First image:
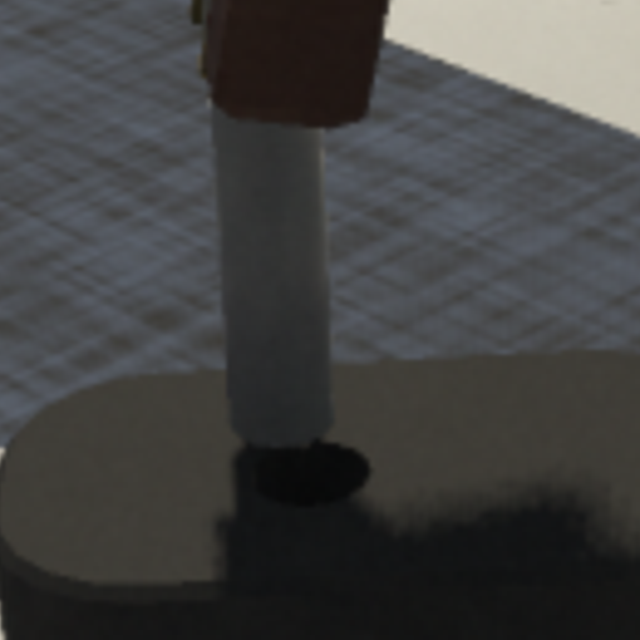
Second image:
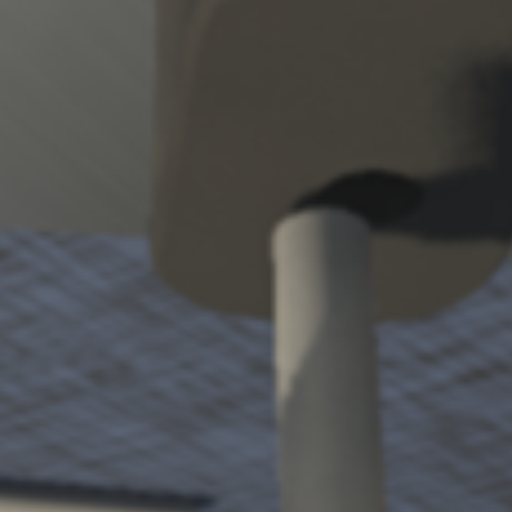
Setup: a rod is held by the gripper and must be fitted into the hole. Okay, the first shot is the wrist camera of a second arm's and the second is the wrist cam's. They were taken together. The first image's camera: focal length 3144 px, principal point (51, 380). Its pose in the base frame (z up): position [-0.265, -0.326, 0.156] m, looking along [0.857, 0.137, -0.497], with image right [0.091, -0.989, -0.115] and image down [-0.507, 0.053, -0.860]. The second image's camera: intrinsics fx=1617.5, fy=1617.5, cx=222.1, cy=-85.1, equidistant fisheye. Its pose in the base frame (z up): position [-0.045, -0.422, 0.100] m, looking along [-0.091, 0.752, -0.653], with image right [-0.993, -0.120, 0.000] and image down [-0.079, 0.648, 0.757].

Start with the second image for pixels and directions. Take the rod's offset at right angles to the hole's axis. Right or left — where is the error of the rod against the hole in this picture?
Left
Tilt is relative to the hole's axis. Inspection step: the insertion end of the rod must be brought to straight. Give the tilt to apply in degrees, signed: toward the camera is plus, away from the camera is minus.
2°
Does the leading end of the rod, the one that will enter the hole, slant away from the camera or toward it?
away
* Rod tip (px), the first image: (282, 435)
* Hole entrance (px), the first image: (310, 473)
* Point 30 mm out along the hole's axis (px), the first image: (278, 101)
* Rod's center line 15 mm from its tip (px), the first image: (273, 255)
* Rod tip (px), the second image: (322, 221)
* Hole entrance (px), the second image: (370, 198)
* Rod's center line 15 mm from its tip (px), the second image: (328, 388)
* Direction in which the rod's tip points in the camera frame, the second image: [0.00, -0.73, 0.68]
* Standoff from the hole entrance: 1.2 mm
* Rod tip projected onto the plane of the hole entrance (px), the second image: (321, 209)
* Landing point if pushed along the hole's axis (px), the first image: (283, 448)
